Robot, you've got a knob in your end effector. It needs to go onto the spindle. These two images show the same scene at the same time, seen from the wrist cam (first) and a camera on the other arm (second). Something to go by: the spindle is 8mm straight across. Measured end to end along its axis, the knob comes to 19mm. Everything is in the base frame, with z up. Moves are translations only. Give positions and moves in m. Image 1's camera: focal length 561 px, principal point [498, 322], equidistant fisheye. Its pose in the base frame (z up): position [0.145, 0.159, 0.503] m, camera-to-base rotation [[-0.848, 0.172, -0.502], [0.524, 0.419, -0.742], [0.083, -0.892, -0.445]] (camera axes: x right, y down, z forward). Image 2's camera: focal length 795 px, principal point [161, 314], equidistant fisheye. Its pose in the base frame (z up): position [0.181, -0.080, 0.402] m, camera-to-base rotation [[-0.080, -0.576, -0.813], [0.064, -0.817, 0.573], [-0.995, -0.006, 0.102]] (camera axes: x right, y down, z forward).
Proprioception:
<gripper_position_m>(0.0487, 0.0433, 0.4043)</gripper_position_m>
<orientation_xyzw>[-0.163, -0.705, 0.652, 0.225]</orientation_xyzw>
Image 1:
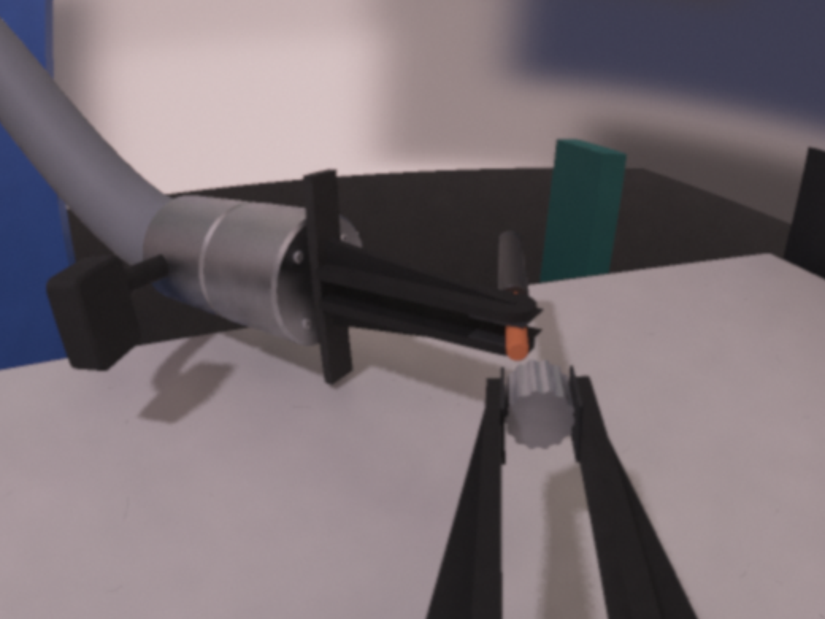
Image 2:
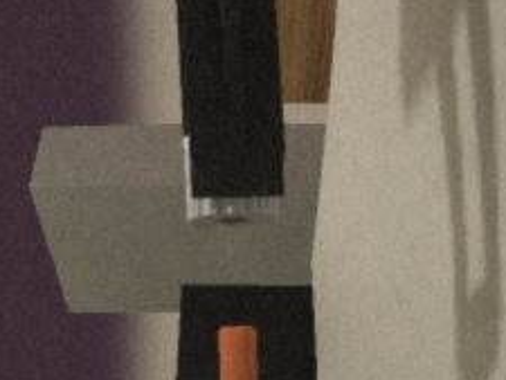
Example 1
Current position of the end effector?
(0.0487, 0.0433, 0.4043)
